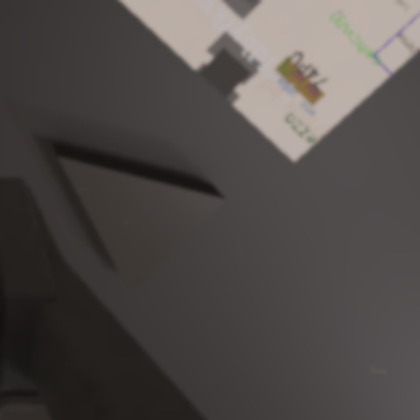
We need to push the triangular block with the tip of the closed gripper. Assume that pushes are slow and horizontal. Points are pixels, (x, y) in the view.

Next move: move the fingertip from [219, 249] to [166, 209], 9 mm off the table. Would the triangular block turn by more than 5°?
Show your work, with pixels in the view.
In the view, it goes mostly left.
The center of mass is at [133, 209].
The push's line passes above the center of mass.
Pushing left, above the center of mass, turns it counterclockwise.
Answer: Yes
